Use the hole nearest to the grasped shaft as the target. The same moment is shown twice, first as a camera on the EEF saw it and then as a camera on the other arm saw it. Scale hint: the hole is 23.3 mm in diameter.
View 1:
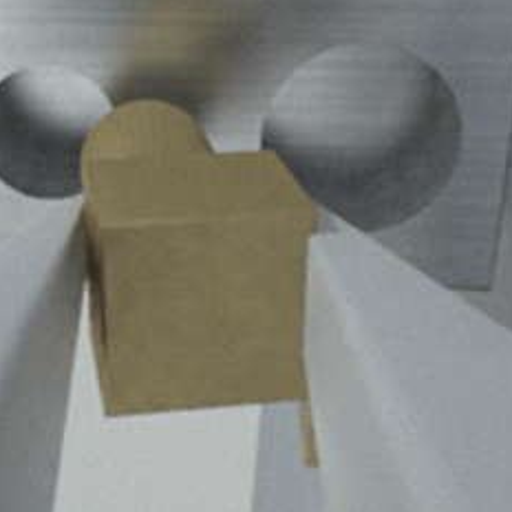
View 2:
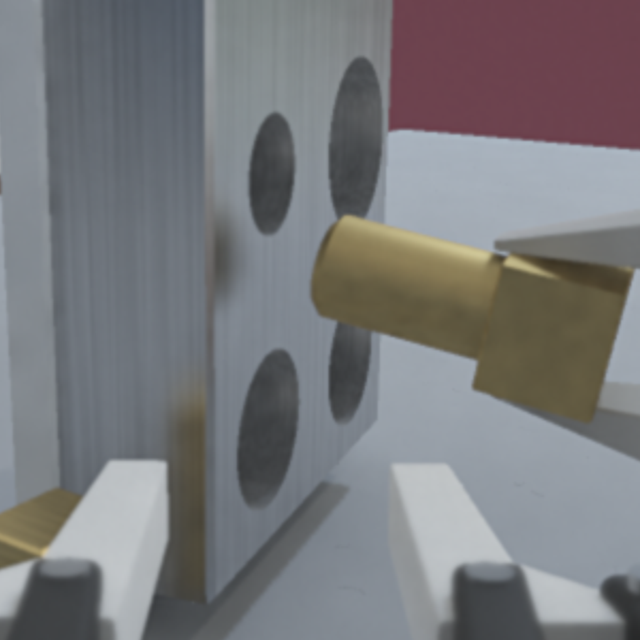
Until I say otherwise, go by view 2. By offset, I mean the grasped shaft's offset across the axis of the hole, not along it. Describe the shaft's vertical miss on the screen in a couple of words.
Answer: Too far down
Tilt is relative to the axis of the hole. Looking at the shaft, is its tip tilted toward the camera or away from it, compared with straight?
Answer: toward
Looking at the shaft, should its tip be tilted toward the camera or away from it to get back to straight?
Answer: away
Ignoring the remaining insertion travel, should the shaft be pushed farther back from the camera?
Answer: No.
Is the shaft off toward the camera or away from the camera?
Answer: away from the camera
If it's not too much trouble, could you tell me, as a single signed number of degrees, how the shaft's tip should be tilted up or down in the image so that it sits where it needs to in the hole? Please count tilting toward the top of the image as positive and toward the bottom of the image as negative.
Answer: -9°
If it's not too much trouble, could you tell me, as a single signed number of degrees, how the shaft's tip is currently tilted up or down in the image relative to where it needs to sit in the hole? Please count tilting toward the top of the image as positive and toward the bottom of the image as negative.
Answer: +9°
